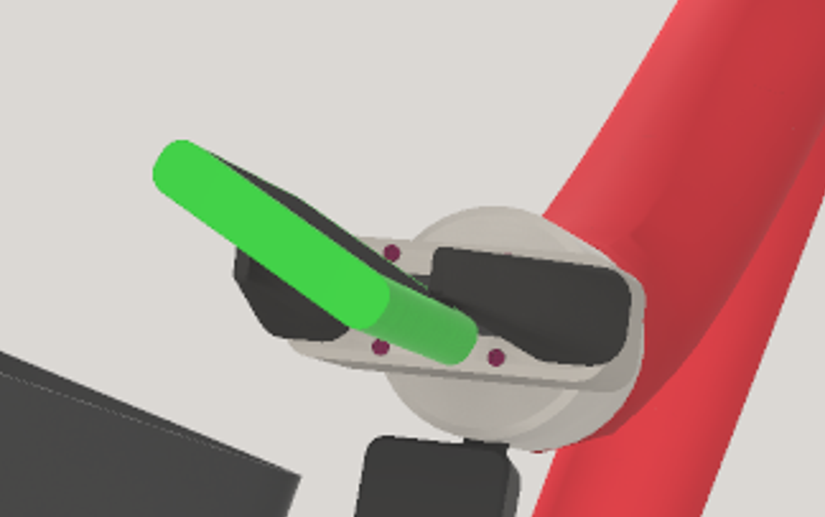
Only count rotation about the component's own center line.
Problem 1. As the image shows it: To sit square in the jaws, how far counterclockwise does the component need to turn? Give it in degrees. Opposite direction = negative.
29
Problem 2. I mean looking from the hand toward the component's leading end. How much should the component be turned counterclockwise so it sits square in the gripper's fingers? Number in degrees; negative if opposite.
-29
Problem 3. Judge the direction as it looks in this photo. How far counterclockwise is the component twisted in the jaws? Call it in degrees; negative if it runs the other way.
-29
